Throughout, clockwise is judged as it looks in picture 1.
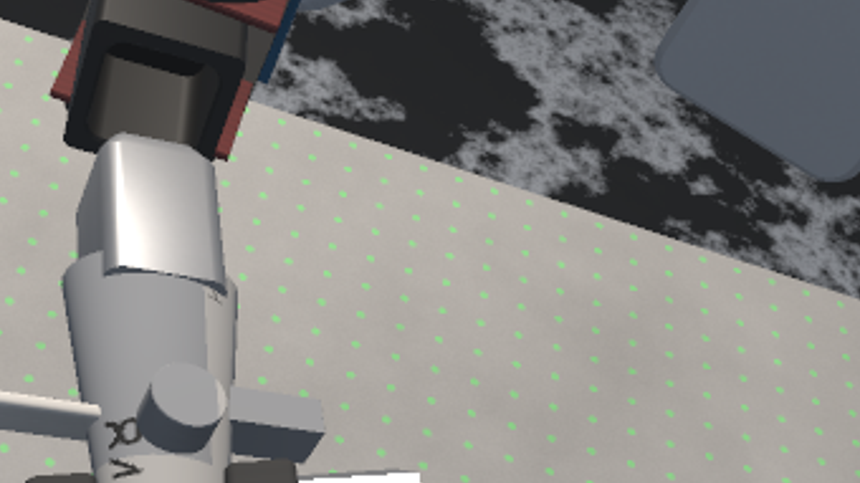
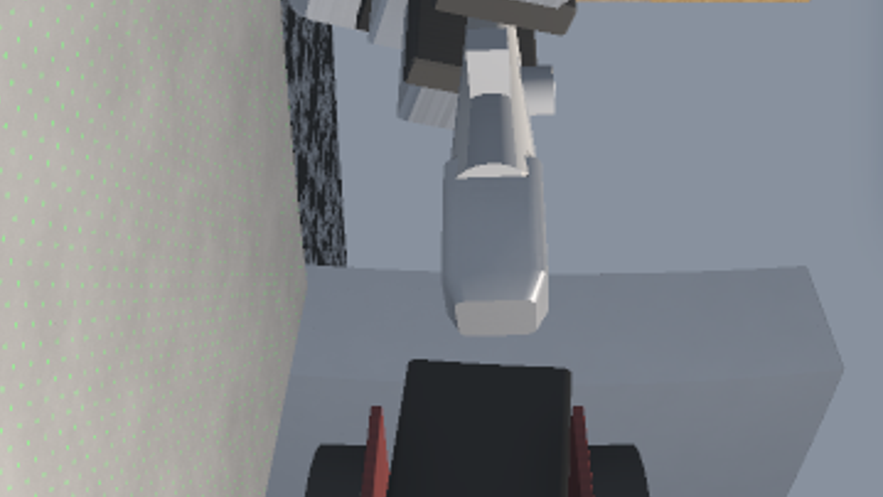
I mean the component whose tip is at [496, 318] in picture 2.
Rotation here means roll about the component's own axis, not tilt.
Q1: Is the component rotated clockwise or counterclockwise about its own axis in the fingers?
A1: Clockwise
